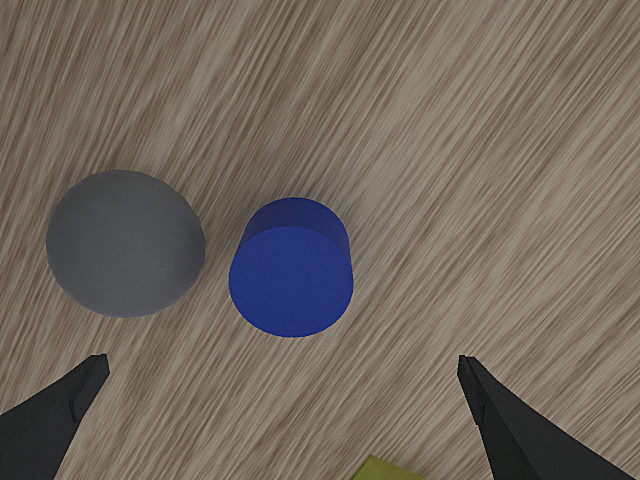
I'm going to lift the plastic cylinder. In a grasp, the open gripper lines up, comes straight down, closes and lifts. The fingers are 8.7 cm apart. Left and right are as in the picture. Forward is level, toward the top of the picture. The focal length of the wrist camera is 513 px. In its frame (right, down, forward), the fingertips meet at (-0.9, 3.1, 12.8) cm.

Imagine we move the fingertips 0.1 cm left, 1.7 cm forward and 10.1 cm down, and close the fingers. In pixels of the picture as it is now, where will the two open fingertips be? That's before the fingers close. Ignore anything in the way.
(193, 181) and (401, 182)

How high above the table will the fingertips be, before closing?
1.8 cm

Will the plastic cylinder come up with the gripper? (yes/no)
no
